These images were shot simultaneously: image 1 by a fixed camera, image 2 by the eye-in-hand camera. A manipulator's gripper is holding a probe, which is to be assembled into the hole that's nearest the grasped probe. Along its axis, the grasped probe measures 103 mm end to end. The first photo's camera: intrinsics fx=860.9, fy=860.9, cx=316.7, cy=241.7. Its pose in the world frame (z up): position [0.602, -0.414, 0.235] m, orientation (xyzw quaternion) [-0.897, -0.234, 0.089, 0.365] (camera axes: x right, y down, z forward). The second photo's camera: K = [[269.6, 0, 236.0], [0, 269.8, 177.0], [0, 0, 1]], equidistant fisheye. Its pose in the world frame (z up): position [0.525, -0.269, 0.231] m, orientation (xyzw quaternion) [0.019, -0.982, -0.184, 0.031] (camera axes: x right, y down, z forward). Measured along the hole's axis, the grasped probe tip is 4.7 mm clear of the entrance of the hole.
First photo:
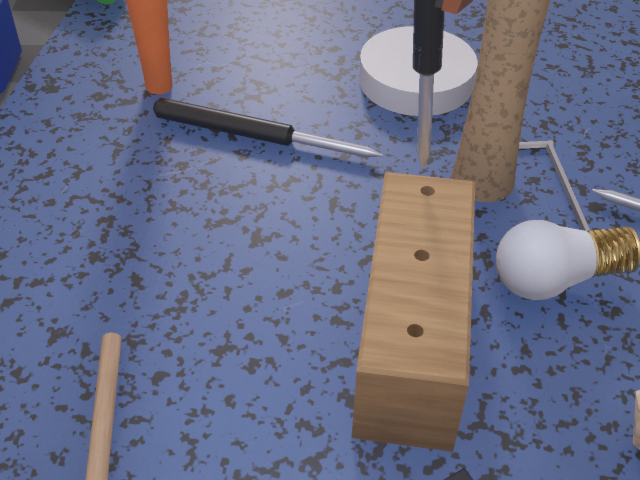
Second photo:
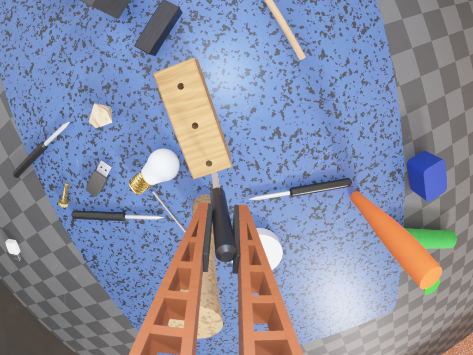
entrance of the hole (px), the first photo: (427,190)
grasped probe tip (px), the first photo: (423,168)
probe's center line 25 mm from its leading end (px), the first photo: (425,108)
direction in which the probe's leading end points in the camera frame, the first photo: [0.06, 0.71, 0.70]
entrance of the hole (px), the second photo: (208,163)
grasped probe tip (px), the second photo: (214,172)
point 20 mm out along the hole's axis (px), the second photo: (207,172)
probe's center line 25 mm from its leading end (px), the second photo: (216,184)
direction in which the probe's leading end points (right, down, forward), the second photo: [-0.12, -0.35, 0.93]
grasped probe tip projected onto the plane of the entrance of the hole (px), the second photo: (214,169)
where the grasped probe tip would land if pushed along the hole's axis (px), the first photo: (421,178)
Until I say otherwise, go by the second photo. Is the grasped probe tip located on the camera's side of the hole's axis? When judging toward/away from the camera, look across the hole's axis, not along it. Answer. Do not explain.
no
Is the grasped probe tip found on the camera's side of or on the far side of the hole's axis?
far side
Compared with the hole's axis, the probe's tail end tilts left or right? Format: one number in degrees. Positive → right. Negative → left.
3.8
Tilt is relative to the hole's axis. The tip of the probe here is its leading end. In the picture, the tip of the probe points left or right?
left
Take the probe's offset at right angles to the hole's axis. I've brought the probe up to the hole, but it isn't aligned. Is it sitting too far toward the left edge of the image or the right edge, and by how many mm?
The right edge, 4.7 mm
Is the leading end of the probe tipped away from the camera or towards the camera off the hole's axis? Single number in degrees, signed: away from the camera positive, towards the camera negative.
1.4
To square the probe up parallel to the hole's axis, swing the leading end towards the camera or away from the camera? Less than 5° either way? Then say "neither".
neither
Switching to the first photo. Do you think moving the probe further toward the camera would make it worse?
No
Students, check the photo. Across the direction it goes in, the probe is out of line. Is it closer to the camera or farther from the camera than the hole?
Farther
